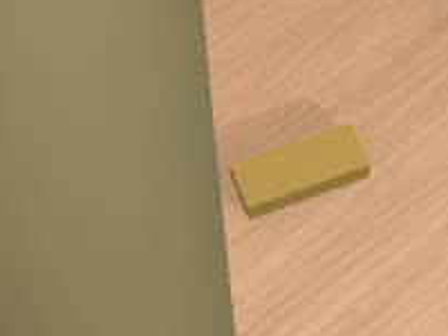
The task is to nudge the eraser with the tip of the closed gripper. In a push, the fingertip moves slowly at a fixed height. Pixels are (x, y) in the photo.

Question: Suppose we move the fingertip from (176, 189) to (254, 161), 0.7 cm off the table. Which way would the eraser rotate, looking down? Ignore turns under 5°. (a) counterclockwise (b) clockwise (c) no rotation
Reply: b
